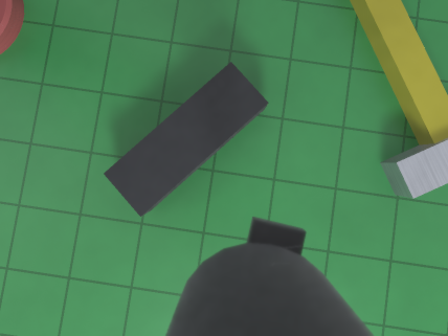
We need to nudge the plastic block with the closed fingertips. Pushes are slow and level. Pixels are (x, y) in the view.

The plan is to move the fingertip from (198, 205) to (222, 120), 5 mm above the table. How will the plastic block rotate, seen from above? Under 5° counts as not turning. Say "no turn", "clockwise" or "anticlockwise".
anticlockwise
